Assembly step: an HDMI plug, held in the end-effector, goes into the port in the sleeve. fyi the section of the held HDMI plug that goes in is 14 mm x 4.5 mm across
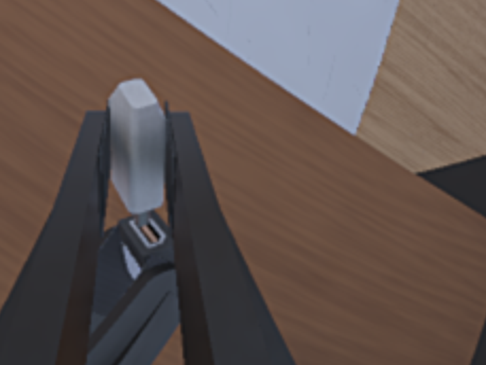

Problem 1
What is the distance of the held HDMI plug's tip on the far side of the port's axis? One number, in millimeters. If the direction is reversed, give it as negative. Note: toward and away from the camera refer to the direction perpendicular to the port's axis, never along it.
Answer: -5.8
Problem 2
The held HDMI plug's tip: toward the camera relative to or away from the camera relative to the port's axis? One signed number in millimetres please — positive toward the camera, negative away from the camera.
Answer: 5.8
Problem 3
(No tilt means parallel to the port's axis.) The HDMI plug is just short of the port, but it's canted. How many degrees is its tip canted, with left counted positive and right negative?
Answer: +7°
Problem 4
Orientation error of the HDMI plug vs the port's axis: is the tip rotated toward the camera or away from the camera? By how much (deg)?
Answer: 17° away
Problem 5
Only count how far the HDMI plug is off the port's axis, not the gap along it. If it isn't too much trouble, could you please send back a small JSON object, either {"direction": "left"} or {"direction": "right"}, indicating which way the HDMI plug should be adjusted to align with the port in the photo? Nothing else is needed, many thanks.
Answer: {"direction": "right"}
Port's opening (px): [148, 230]
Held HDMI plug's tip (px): [136, 209]
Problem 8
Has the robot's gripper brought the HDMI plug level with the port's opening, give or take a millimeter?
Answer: No
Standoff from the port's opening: 13.6 mm
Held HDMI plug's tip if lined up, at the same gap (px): [142, 198]
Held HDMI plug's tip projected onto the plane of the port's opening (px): [142, 242]
